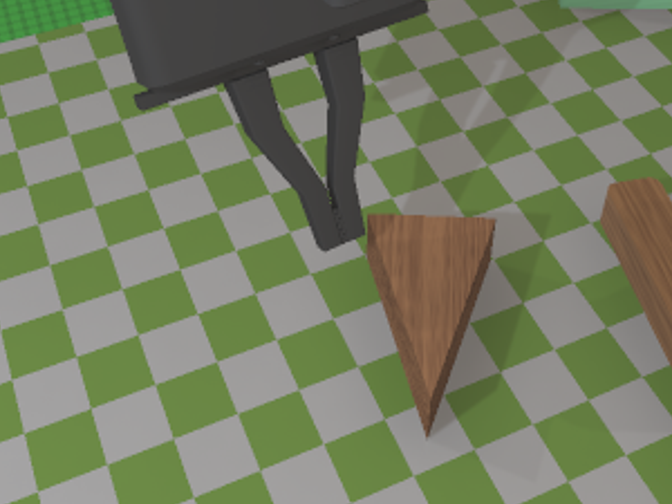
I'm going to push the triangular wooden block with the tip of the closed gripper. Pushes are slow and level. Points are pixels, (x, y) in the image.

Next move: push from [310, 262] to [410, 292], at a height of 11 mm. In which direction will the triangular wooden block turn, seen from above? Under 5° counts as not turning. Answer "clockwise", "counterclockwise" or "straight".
clockwise
